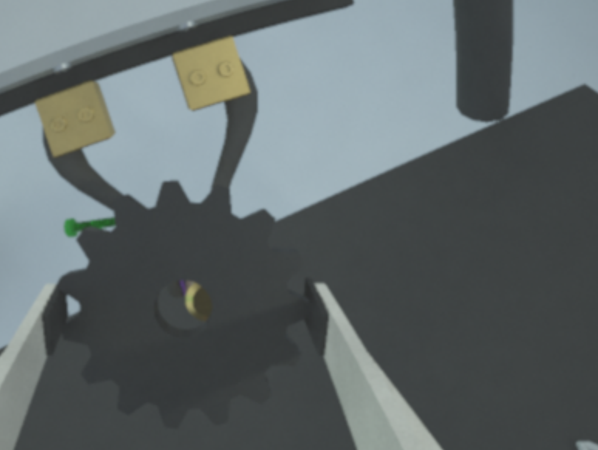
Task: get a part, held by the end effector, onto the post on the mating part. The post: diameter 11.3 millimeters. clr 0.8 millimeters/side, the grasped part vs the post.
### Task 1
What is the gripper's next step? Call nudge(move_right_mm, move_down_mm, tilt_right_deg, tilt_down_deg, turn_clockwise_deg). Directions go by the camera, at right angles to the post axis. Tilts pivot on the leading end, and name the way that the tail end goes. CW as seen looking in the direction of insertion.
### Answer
nudge(5.7, 2.4, 3, 0, 0)
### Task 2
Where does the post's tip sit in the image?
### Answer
[208, 301]
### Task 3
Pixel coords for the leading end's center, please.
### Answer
[185, 302]
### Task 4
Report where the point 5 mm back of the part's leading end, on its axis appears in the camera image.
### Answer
[184, 306]
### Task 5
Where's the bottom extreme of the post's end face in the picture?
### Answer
[207, 316]
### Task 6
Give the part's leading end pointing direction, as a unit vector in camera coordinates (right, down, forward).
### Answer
[0.06, -0.16, 0.99]
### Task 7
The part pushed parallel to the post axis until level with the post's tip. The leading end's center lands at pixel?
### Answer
[185, 292]
